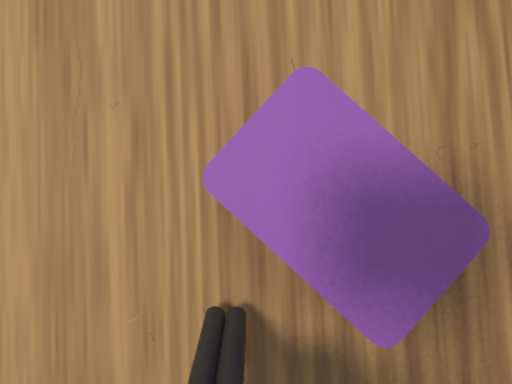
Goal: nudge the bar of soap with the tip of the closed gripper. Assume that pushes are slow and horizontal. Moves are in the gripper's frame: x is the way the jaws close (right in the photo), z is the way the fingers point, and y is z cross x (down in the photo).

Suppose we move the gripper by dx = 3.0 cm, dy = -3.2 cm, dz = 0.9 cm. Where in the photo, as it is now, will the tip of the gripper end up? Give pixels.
[312, 228]

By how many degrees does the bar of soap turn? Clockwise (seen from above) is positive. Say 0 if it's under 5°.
0
